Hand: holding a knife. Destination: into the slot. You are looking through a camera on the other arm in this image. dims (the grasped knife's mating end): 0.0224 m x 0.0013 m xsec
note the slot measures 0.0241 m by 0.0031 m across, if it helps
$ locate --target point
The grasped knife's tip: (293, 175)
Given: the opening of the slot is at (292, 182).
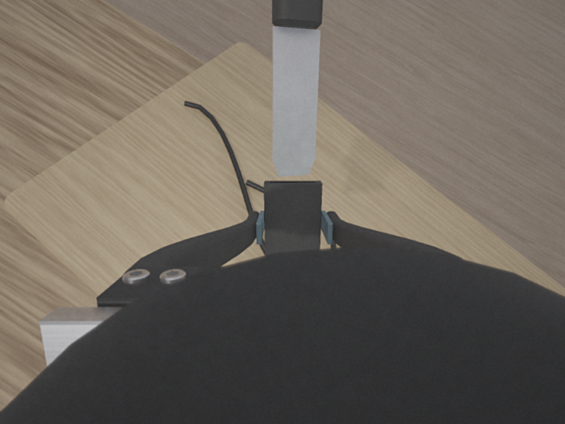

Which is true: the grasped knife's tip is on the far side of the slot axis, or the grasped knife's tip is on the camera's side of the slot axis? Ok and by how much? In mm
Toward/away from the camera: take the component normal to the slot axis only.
Can't tell exactly from this view: probably between 14 mm to the camera's side and 2 mm to the camera's side. A closer look or another angle would help.
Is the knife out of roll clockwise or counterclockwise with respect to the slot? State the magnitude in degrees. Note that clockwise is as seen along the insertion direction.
19° counterclockwise
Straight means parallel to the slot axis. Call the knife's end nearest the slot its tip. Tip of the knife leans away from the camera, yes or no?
Yes
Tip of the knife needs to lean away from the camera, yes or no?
No
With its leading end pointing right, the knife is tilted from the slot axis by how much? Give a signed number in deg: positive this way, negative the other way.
-1
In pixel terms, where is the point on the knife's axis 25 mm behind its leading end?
(294, 124)
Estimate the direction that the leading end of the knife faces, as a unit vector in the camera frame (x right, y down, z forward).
[-0.01, 0.94, 0.33]
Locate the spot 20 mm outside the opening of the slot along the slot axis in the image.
(293, 143)
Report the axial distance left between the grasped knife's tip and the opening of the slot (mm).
4
